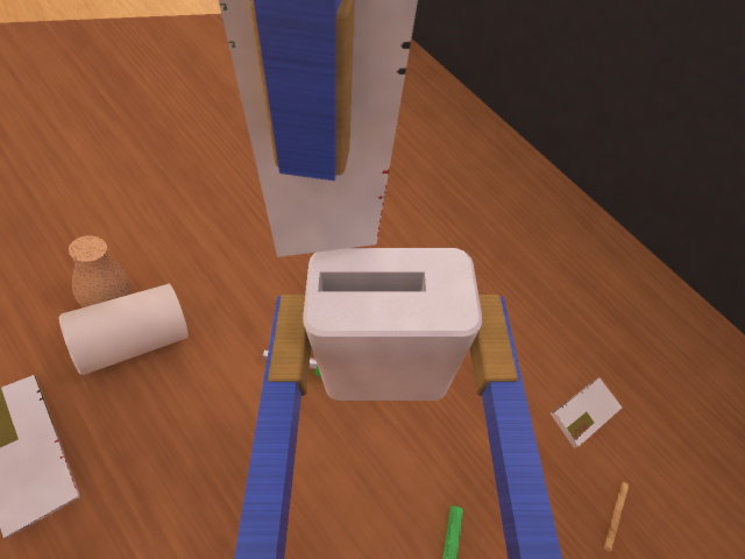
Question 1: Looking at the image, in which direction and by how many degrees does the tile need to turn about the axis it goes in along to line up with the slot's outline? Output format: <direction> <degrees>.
clockwise 12
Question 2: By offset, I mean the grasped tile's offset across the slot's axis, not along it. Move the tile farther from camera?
No
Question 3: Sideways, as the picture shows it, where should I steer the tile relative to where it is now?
Further right
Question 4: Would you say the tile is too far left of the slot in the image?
Yes
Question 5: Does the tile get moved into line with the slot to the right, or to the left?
right
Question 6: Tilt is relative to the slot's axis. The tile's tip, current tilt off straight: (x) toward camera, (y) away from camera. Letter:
y
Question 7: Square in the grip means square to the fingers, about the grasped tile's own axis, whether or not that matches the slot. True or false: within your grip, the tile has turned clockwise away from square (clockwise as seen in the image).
False
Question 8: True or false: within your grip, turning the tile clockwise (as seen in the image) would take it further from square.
False
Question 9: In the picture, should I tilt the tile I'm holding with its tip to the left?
No
